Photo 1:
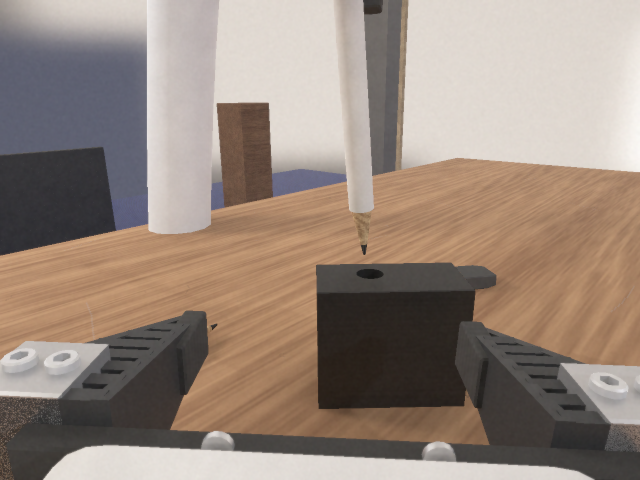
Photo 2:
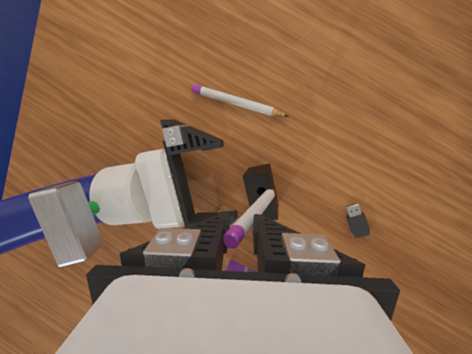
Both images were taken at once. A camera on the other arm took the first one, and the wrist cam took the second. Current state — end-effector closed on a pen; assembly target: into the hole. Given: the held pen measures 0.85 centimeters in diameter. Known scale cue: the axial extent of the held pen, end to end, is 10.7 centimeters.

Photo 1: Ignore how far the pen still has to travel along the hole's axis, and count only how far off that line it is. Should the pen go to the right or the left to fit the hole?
It should go to the right.
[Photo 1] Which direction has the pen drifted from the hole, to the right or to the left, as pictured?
It has drifted to the left.
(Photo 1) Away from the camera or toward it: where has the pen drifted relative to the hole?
Away from it
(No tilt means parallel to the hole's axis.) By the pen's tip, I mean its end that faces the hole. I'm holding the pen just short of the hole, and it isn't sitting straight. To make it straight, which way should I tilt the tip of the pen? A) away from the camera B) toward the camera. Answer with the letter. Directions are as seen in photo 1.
B
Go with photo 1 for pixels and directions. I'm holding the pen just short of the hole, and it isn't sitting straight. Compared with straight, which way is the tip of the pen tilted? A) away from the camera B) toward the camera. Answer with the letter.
A
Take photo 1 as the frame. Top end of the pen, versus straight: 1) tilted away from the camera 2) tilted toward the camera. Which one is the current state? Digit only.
2
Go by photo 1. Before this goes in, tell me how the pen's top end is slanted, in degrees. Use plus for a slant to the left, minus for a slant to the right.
+4.2°
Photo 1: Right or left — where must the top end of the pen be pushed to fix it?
It must be pushed to the right.
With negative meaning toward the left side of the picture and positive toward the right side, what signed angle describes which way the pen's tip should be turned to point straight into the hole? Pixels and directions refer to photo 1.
-4.2°
